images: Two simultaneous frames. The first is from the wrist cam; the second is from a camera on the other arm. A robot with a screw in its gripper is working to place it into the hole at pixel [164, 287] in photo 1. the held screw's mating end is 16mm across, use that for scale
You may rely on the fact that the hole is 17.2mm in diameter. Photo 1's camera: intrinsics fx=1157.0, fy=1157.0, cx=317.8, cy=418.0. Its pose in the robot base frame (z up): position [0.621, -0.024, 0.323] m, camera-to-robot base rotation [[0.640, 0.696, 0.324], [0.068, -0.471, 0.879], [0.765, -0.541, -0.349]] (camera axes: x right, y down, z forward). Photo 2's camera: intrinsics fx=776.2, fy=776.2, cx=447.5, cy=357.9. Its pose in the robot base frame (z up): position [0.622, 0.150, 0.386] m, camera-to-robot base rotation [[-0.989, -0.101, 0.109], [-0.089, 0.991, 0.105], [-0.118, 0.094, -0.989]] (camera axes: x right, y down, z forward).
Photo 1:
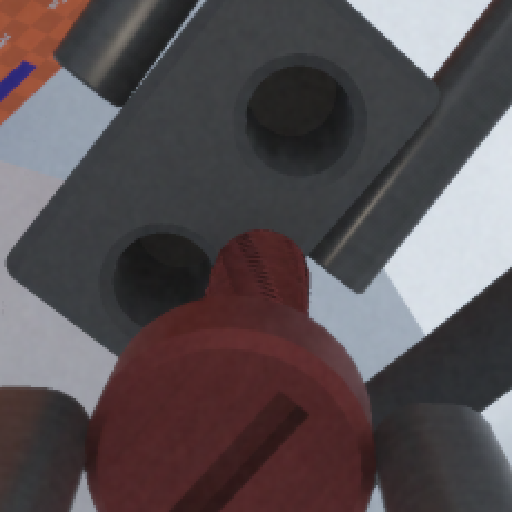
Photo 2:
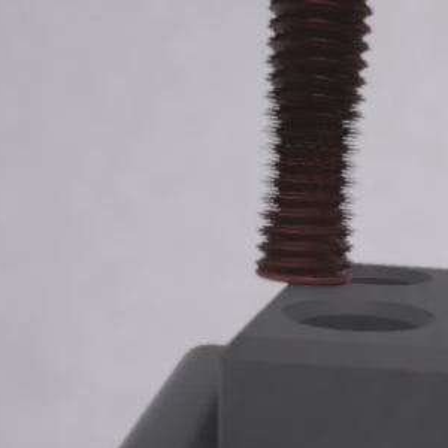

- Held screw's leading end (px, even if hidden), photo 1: (262,274)
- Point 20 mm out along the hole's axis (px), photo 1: (154,324)
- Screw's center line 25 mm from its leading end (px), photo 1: (254,321)
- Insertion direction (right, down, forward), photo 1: [-0.05, -0.38, 0.92]
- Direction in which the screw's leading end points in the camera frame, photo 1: [0.00, -0.38, 0.92]
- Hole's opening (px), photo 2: (374,274)
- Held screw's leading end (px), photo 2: (303,278)
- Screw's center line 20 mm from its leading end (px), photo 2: (311,152)
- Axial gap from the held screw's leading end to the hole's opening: 0.5 mm
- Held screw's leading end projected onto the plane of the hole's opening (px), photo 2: (303,281)
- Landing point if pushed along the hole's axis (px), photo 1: (262,273)

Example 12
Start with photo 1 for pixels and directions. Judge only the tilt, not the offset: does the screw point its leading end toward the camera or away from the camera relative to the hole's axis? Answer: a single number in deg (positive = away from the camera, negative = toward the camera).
0

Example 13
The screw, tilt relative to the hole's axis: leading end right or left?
Right

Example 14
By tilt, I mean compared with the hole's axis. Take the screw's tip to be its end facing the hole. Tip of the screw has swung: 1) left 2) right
2

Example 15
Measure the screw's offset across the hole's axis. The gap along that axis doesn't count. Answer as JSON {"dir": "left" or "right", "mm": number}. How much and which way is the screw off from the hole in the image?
{"dir": "right", "mm": 15.6}

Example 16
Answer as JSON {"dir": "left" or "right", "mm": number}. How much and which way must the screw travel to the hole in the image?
{"dir": "left", "mm": 15.6}

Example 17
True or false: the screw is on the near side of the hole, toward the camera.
True
